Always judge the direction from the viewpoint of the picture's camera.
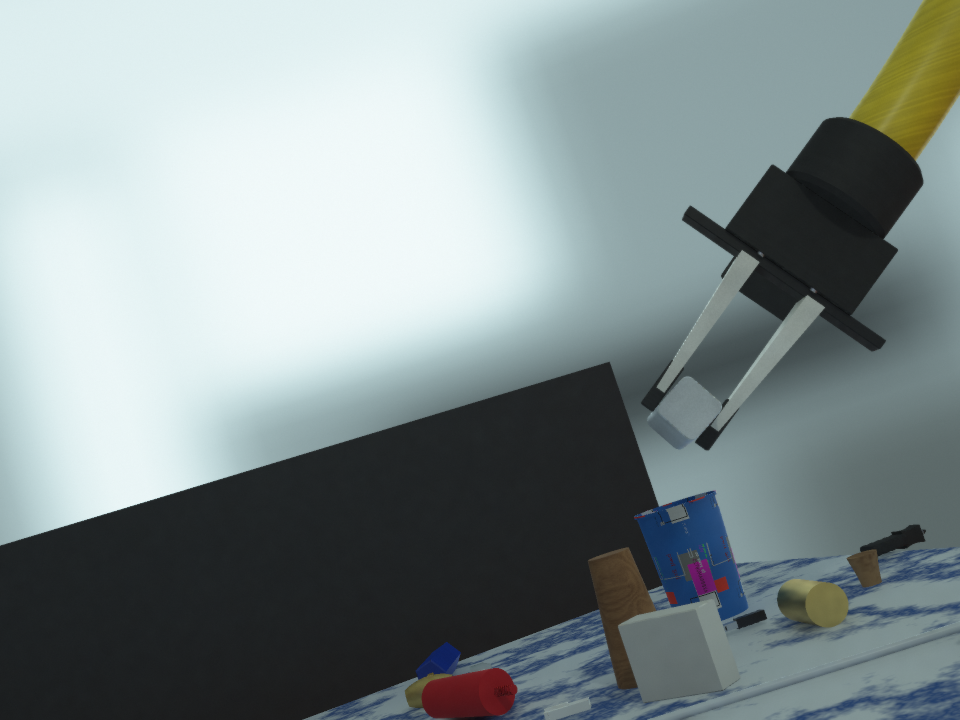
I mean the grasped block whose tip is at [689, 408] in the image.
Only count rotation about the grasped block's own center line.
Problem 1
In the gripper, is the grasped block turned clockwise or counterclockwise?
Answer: Clockwise
